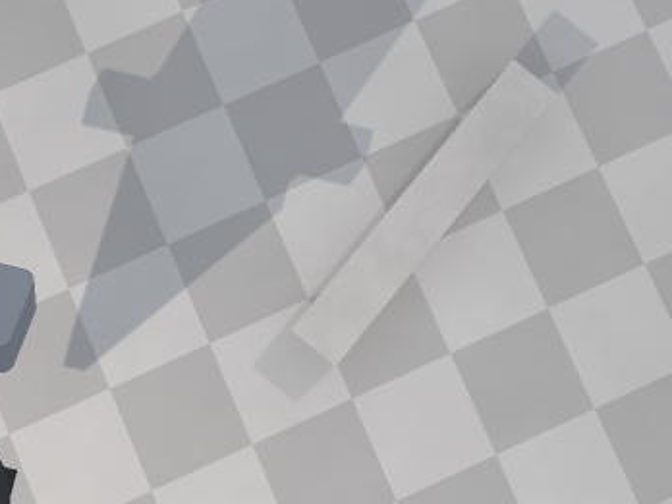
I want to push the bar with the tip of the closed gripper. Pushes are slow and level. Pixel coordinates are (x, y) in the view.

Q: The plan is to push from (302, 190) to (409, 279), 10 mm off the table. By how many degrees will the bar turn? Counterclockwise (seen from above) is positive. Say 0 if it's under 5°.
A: 24
